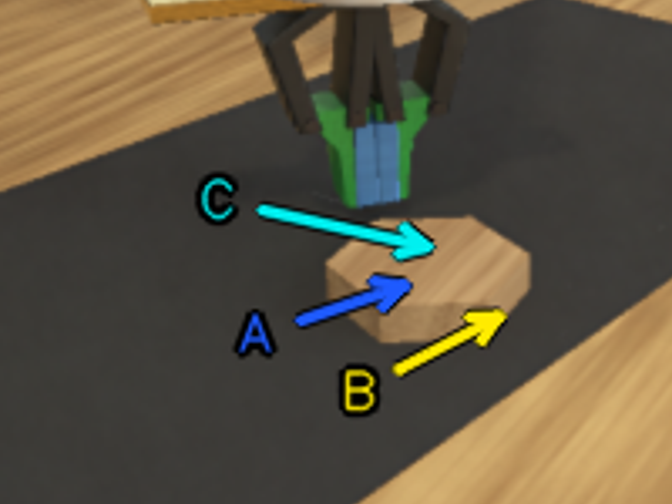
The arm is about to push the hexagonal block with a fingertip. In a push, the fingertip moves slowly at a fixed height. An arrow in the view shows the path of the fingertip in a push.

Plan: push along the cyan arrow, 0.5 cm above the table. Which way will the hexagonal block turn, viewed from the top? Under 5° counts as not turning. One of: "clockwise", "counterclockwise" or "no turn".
clockwise
